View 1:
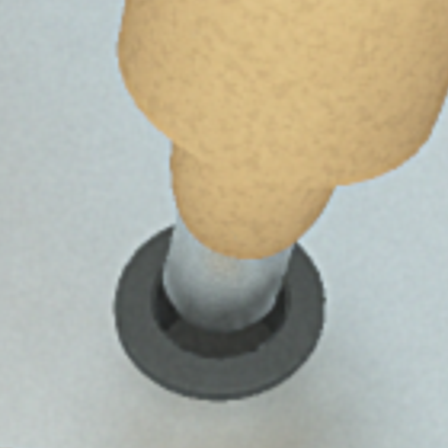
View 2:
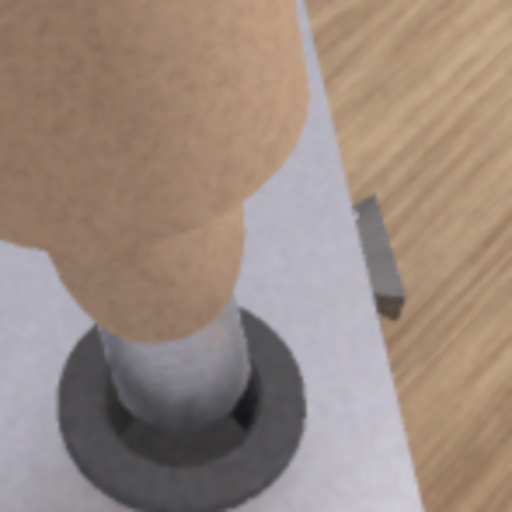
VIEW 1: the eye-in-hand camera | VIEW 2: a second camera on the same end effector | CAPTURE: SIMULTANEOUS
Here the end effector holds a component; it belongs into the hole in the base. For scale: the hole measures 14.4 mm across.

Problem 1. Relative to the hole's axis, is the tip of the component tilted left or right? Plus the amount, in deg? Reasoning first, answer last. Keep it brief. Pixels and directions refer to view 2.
Tip at (186, 390)
30 mm back along its center line: (126, 156)
If it were straight, that would be at (174, 187)
The difference has a component of 46.2 px left
At about 12.3 px/mm, that's 46.2 / 12.3 = 3.8 mm
Its rear end leans asin(3.8 / 30) = 7° that way, so its tip points right
=> 7° right

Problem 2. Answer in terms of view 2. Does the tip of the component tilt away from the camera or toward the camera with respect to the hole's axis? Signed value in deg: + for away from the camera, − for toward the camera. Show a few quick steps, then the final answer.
If it were straight, the component would be seen about 32° from end-on
It's seen about 40° from end-on
Its rear end leans 40 - 32 = 8° away from the camera, so its tip points toward the camera
=> -8

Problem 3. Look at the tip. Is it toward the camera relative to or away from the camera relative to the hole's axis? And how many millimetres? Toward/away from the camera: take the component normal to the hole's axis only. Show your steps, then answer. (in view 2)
View 2: tip at (186, 390), hole at (180, 393)
View 1: tip at (216, 296), hole at (221, 297)
Let g be the gap along the axis, d the offset away from view 2's camera, and s the offset to the right in view 2
s ≈ 0.7 mm
In view 2 it looks 0.2 mm out along the axis: 0.53 g + 0.85 d = 0.2
In view 1 it looks 0.1 mm out along the axis: 0.55 g - 0.15 d - 0.82 s = 0.1
Solving: g = 1.1 mm, d = -0.5 mm
=> 0.5 mm toward
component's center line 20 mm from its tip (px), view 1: (251, 173)
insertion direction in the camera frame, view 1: [-0.12, 0.69, 0.71]
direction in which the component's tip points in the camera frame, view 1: [-0.26, 0.75, 0.61]
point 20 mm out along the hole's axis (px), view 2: (171, 265)
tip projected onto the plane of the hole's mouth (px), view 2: (187, 396)
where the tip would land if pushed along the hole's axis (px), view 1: (216, 302)
